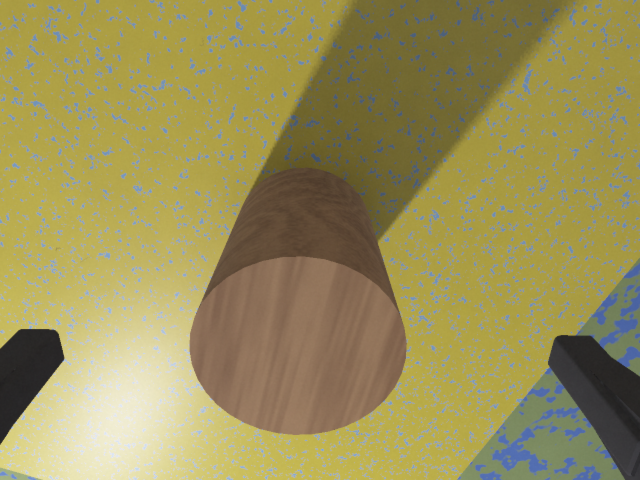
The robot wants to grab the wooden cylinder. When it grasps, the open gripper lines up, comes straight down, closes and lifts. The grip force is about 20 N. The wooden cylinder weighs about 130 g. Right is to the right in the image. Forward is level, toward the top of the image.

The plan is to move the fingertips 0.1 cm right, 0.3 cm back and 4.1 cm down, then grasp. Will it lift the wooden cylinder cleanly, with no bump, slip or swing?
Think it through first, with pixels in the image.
Open fingertips: (136, 270) and (489, 275)
Their height above the table: 5.7 cm
Way in: clear.
The fingers overlap it by 2.5 cm from their tips.
Width at the pads: 5.3 cm
Once gripped, the pads press on it about 20° from head-on.
Weight: about 130 g
Center of mass: (302, 279), 1.1 cm horizontally from the middle of where it's gripped
The pads can hold that.
Answer: Yes
